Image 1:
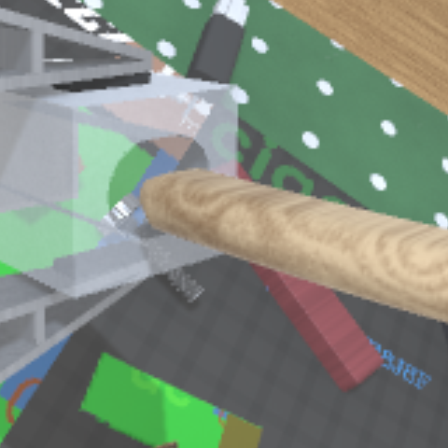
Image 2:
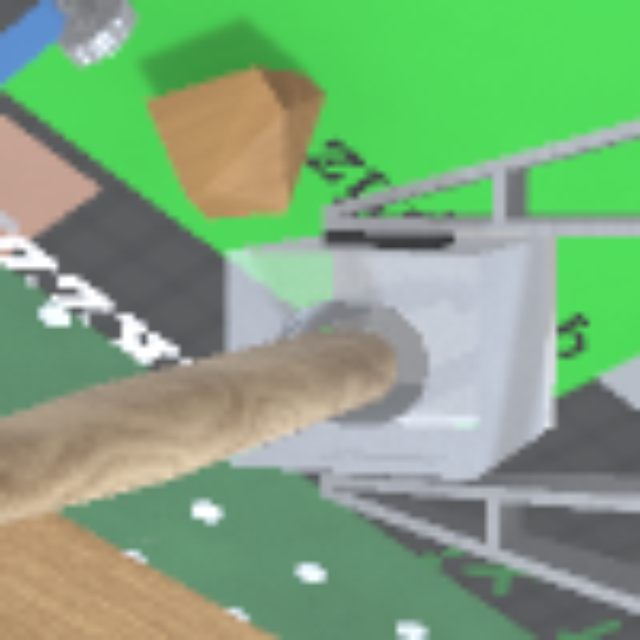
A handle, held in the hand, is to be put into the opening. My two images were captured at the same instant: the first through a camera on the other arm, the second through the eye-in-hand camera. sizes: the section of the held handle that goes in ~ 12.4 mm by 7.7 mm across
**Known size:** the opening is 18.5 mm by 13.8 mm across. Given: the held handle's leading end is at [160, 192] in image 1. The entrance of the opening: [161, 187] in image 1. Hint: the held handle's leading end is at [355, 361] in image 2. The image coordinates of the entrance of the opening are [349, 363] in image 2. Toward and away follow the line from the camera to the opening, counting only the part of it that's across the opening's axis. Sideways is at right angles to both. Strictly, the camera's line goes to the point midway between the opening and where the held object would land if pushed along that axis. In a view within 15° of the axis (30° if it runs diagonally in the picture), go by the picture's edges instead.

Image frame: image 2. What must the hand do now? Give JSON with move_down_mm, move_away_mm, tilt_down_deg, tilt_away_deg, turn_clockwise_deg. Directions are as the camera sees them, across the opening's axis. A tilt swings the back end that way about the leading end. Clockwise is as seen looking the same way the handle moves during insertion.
{"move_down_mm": 0.0, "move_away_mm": 1.1, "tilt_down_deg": 1, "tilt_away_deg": 0, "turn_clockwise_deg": -2}
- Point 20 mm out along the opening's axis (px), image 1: [275, 219]
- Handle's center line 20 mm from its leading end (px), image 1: [275, 227]
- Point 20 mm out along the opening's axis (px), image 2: [289, 385]
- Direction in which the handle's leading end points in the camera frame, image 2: [0.49, 0.06, 0.87]
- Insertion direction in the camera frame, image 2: [0.49, 0.05, 0.87]
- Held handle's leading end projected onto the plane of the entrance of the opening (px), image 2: [358, 360]
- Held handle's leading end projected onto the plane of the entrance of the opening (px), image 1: [155, 191]
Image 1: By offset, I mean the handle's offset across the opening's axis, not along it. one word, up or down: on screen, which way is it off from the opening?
down
